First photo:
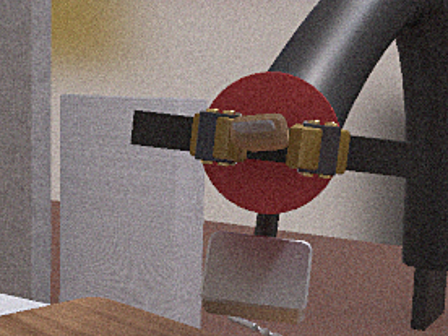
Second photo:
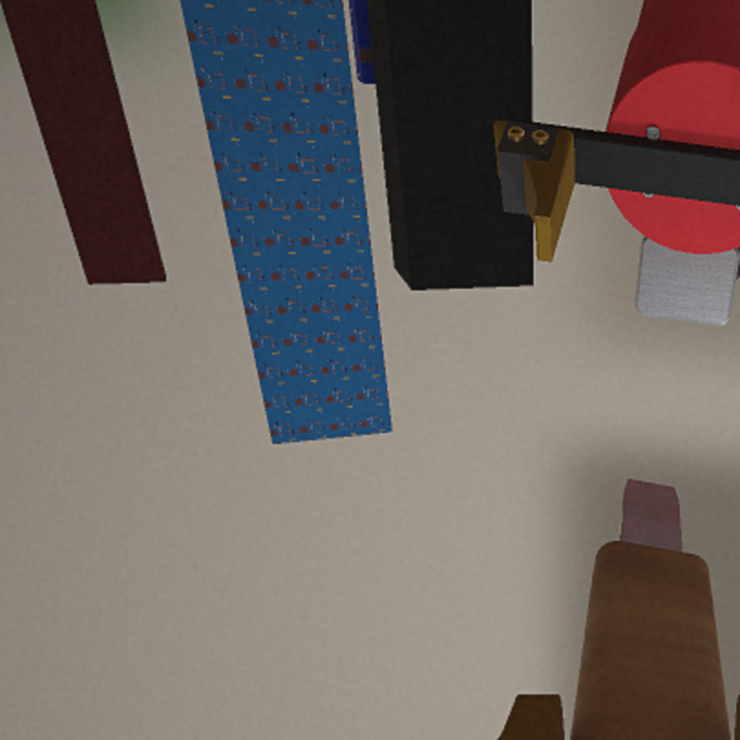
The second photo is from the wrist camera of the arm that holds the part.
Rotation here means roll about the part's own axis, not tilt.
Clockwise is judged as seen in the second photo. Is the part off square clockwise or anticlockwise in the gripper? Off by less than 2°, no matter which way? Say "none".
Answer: clockwise
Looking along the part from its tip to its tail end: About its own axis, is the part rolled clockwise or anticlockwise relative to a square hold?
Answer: anticlockwise
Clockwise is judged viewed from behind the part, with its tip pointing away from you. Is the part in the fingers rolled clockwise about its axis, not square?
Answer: yes
